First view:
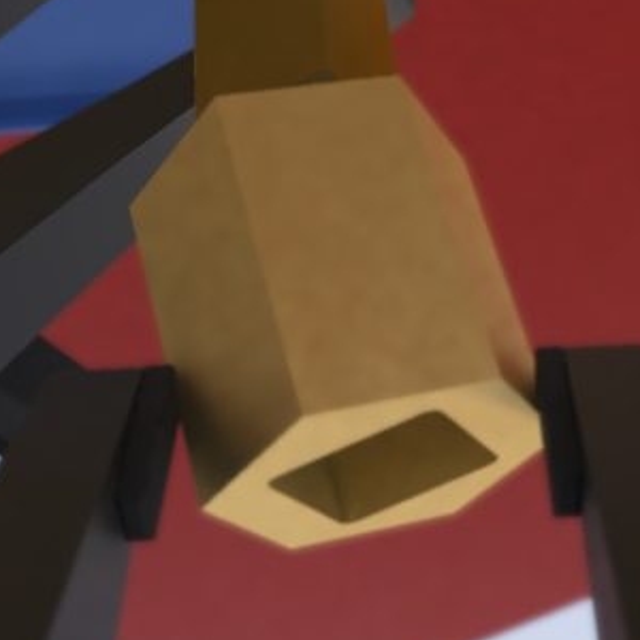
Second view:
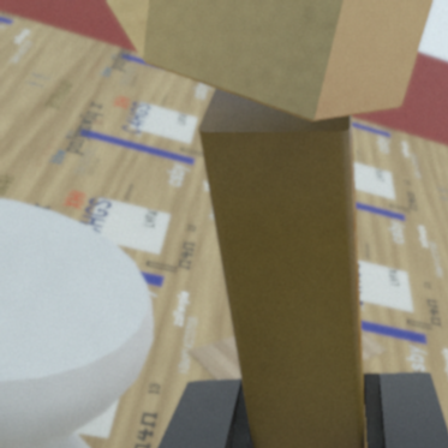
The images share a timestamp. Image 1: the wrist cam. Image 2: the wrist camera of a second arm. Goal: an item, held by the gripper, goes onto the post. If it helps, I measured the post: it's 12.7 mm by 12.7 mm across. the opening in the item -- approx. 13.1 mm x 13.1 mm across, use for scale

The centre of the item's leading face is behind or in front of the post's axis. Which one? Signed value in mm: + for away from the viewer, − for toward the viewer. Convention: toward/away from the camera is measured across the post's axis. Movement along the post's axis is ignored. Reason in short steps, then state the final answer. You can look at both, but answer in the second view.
The second view: leading end at [258, 57], post at [279, 106]
The first view: leading end at [301, 179], post at [306, 159]
Let g be the gap along the axis, d the offset away from the second view's camera, and s the offset to the right in the second view
s ≈ -1.4 mm
In the second view it looks 3.9 mm out along the axis: 0.95 g + 0.31 d = 3.9
In the first view it looks -0.5 mm across the axis (right is positive): 0.79 d + 0.61 s = -0.5
Solving: g = 4.0 mm, d = 0.4 mm
=> 0.4

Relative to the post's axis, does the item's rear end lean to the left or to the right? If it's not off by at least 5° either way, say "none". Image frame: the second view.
right

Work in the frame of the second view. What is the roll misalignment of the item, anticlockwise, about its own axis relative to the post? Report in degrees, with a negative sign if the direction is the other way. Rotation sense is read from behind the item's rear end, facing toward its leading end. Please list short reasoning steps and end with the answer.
Across its leading end, its midline runs from [114, 5] to [391, 105]
Matched to the post, that would run from [110, 8] to [392, 101]
So it's rolled about 5° clockwise
=> -5
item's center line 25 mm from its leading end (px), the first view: [387, 469]
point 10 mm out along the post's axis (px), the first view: [314, 245]
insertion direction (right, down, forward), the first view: [-0.17, -0.77, 0.61]
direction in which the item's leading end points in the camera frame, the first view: [-0.30, -0.88, 0.36]
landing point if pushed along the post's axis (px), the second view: [263, 105]
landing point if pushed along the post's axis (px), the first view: [299, 145]
